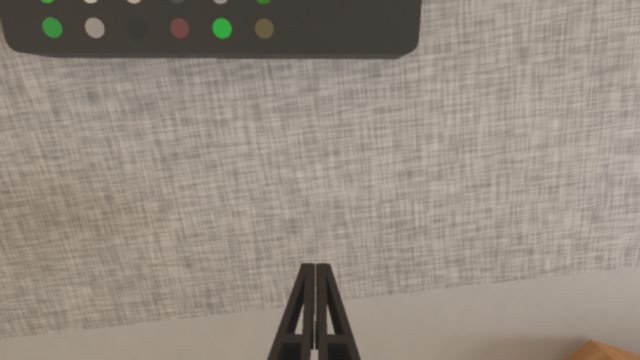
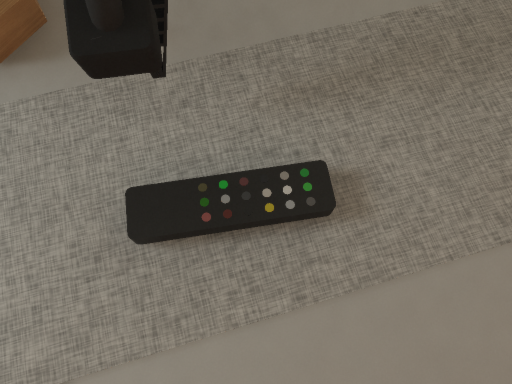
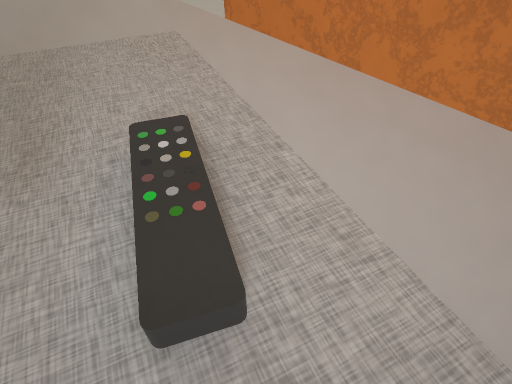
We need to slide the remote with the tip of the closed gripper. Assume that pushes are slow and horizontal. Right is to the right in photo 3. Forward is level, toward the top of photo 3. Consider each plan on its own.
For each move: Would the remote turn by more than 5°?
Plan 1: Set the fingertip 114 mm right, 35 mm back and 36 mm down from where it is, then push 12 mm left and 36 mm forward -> No
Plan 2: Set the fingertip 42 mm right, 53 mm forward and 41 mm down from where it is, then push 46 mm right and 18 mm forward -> No
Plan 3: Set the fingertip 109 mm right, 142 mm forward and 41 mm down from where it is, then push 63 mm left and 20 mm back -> Yes
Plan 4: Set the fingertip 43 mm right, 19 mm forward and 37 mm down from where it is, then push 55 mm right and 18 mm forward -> Yes
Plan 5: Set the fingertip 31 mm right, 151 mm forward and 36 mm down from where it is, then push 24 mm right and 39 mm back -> No
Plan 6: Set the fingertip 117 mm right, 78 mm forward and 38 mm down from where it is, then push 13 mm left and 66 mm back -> Yes
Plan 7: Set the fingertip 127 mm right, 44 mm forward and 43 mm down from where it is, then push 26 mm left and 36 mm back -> Yes
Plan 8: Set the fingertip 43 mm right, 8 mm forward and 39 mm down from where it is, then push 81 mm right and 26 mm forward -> Yes
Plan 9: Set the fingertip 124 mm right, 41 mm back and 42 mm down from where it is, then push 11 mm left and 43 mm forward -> No
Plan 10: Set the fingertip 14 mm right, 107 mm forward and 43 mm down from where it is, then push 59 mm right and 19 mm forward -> Yes
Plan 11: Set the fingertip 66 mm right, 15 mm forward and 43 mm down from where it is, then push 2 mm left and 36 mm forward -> No
